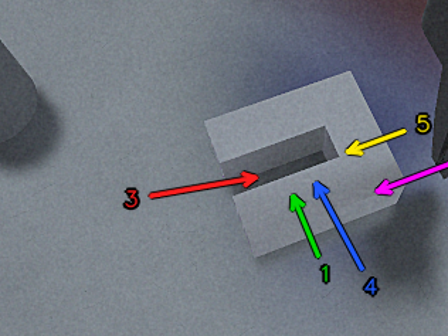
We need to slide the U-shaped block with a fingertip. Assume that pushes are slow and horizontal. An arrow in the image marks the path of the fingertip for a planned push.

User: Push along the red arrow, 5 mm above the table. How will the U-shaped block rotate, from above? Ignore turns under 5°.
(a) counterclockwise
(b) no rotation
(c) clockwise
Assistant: b
